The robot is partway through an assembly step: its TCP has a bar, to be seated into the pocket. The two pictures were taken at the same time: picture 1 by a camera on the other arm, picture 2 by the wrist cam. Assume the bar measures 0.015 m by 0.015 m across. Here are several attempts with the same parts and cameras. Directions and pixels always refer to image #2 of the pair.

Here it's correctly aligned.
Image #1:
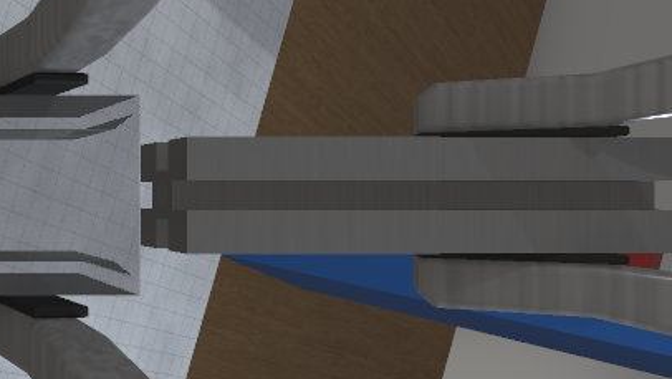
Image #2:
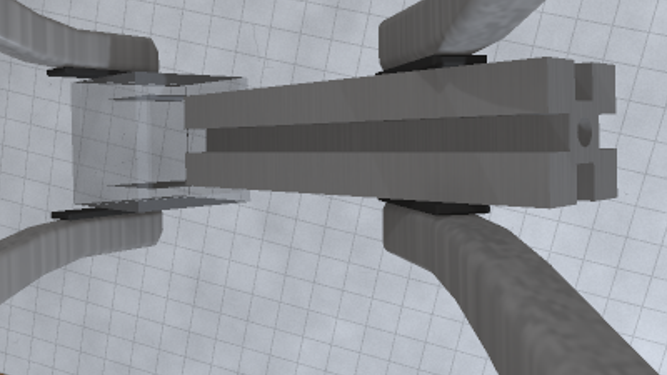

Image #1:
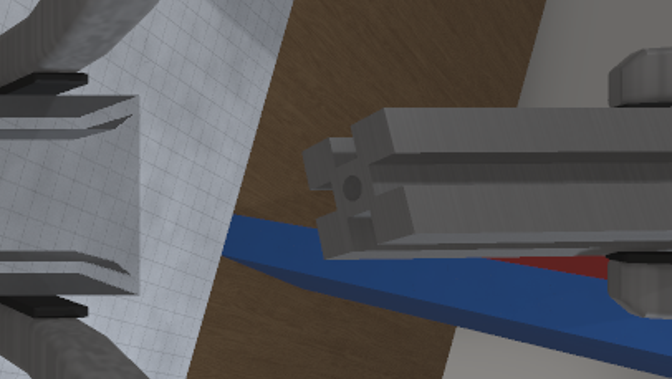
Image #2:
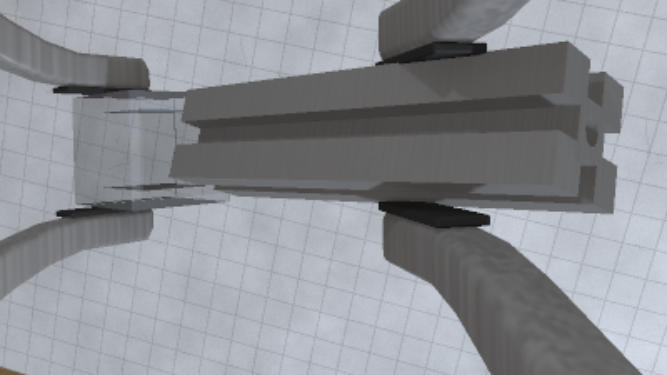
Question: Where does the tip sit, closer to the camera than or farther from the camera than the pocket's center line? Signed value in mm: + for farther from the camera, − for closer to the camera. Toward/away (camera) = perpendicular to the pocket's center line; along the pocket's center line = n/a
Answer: -10.9
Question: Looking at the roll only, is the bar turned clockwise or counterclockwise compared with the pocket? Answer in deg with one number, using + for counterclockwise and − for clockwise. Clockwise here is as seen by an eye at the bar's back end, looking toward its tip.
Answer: -16.3
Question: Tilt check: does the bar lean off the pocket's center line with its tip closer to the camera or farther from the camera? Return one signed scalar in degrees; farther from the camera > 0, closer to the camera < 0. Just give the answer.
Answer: -2.4
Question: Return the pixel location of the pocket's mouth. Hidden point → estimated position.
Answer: x=182, y=148
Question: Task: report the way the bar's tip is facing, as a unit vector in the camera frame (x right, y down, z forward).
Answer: [-0.71, 0.02, 0.70]
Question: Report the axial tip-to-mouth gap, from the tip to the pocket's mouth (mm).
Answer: 26.9 mm

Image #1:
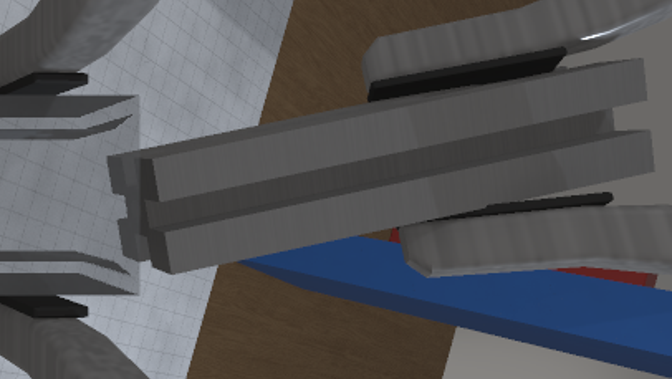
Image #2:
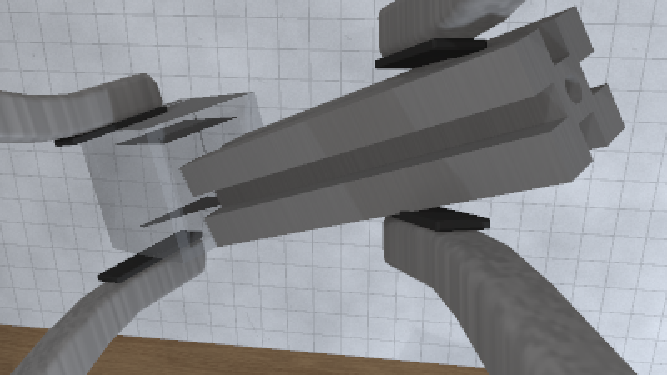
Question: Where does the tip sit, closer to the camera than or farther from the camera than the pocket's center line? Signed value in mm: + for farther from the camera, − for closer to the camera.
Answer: -0.4
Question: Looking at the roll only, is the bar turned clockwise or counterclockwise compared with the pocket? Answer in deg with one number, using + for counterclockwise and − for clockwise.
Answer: +4.6
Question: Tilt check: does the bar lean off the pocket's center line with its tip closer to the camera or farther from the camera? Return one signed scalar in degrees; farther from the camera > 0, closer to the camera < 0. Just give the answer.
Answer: +3.0
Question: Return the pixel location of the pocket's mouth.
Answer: x=220, y=174
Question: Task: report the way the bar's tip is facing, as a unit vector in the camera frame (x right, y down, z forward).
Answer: [-0.63, 0.21, 0.75]
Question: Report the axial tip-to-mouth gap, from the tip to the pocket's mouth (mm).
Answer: 3.8 mm

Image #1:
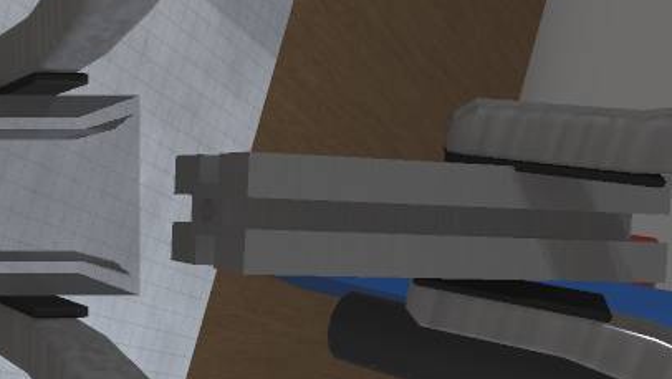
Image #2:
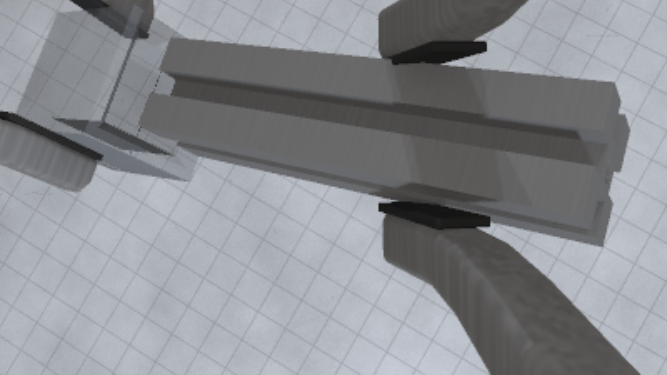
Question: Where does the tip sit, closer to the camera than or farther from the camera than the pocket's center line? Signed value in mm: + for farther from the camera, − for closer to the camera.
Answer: -4.7
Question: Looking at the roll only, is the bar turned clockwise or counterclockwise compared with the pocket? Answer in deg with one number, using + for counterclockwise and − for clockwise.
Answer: +1.3
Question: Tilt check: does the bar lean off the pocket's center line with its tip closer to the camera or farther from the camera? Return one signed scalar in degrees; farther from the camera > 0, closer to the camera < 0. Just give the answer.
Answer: -7.7
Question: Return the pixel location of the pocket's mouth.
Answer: x=163, y=97
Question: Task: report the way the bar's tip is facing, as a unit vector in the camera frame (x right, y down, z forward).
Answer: [-0.82, -0.16, 0.55]
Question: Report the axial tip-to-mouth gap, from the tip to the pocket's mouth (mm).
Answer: 12.1 mm

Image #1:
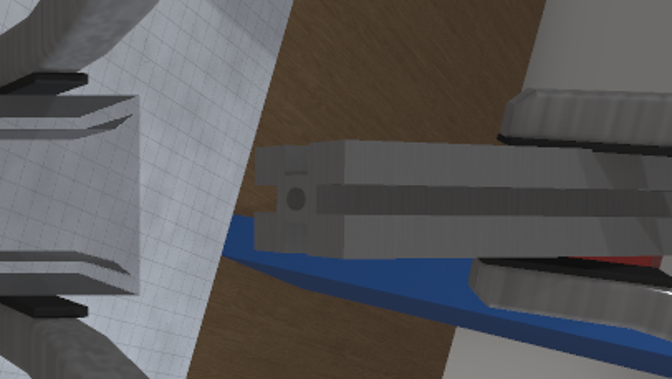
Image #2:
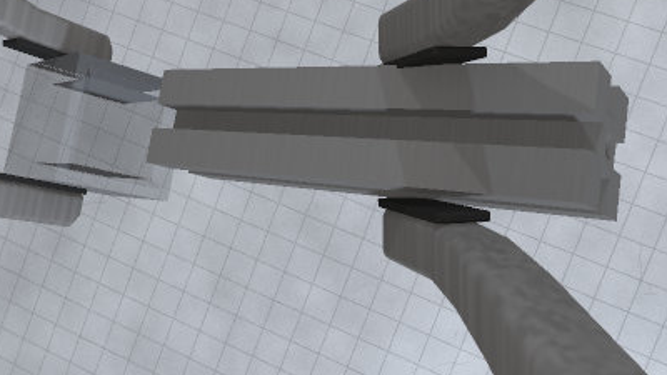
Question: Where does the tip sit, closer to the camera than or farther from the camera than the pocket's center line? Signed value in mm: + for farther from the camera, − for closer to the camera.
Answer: -2.1
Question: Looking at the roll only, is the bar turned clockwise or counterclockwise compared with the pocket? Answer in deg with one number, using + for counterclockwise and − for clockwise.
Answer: -0.1
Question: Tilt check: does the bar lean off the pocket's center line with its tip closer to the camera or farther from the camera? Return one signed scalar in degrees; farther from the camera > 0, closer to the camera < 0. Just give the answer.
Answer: -11.6
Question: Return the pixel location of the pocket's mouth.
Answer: x=126, y=129
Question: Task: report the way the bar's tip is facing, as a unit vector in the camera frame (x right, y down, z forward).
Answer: [-0.81, -0.05, 0.58]
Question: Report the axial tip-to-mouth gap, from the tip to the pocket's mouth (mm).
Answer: 25.4 mm

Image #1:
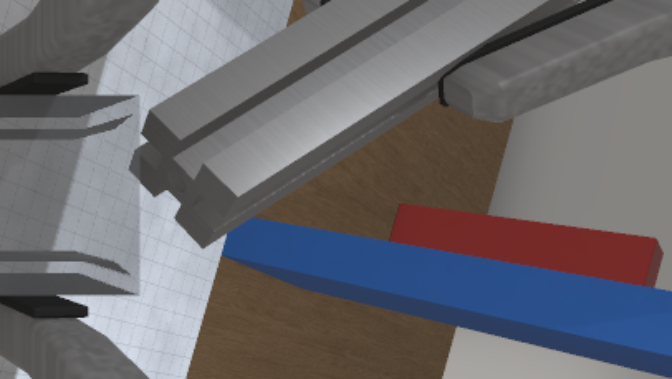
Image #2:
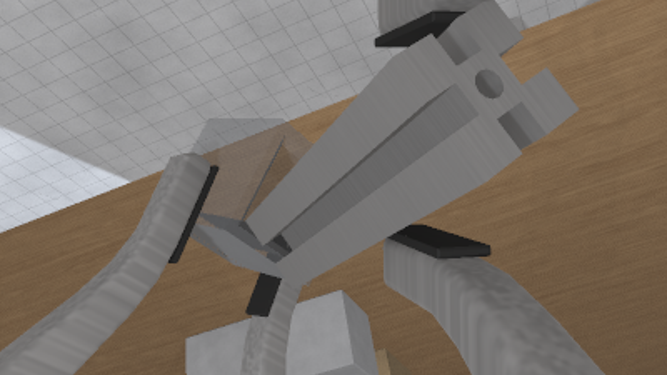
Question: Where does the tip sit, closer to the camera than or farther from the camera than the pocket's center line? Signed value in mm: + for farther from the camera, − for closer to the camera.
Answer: -3.9
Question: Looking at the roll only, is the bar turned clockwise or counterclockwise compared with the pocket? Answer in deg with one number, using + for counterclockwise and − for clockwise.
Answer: -30.5
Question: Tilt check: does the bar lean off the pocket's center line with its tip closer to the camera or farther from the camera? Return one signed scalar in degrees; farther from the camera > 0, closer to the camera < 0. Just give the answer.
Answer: +26.2
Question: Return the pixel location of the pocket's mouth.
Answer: x=296, y=204
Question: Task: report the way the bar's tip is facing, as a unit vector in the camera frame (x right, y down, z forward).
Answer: [-0.30, 0.34, 0.89]
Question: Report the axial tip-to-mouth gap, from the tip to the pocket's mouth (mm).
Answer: 7.2 mm
